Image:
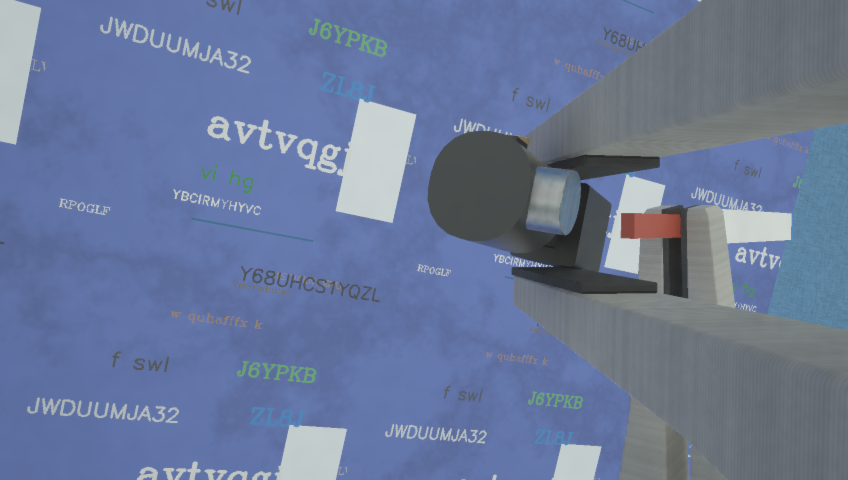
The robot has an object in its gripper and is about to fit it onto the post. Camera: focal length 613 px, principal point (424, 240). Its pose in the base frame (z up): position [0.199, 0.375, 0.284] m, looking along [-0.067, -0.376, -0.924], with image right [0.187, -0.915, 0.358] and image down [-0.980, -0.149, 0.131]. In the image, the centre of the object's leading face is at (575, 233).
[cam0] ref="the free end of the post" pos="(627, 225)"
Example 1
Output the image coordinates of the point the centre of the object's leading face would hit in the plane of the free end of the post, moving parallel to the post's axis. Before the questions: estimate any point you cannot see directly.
(627, 233)
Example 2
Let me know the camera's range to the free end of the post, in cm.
16.1 cm
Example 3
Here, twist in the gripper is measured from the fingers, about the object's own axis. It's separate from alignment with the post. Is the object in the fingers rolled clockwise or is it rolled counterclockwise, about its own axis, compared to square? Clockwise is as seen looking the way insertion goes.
clockwise
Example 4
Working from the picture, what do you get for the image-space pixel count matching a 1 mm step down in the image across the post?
4.0
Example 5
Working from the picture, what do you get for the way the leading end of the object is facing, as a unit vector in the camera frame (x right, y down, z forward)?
[0.47, 0.11, 0.88]
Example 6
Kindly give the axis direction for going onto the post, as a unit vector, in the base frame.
[0.10, -0.90, -0.42]
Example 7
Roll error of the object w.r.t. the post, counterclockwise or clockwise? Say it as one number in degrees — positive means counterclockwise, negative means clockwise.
-7
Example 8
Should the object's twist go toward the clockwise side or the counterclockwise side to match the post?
counterclockwise
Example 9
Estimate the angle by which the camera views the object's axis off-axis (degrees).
16 degrees
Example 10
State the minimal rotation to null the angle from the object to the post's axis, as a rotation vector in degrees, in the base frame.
[-14, -6, 9]
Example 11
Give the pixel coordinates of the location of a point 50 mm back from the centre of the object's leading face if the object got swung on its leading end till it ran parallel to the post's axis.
(416, 235)
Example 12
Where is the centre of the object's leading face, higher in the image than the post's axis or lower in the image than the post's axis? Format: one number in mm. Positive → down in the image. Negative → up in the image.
1.8
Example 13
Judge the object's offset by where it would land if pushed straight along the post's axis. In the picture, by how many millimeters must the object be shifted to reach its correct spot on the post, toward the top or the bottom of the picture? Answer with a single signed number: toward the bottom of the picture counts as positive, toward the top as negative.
-1.8 mm
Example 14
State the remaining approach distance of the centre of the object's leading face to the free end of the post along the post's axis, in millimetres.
25.1 mm
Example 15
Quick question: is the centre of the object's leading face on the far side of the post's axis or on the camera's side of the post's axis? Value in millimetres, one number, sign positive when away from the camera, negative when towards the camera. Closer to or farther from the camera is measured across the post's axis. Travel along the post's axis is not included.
0.0
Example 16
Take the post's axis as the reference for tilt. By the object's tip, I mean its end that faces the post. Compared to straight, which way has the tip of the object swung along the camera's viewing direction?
Away from the camera
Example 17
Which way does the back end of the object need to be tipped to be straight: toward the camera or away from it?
The back end needs to be tipped away from the camera.
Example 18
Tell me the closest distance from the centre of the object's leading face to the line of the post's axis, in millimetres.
1.8 mm
